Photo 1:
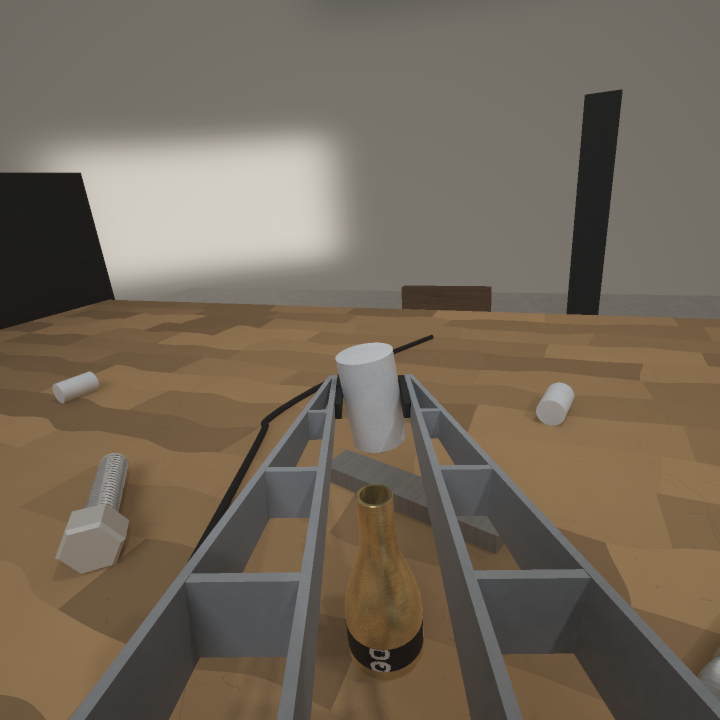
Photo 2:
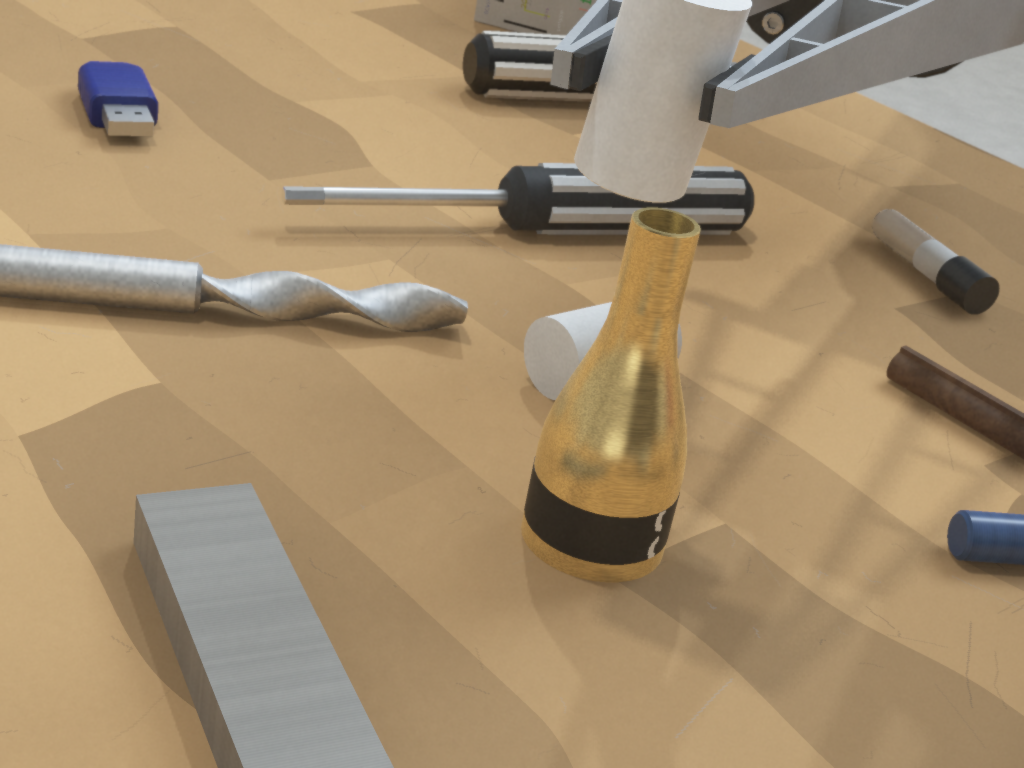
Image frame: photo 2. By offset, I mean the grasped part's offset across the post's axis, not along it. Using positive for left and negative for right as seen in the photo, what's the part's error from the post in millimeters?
+7.4 mm
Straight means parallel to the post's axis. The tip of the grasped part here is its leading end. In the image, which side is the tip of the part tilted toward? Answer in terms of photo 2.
Left
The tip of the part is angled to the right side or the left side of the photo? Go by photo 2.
It is angled to the left side.
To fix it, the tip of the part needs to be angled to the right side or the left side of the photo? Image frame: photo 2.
It needs to be angled to the right side.
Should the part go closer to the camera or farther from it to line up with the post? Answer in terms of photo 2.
Farther
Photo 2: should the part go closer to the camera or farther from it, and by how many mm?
farther from the camera, 13.1 mm
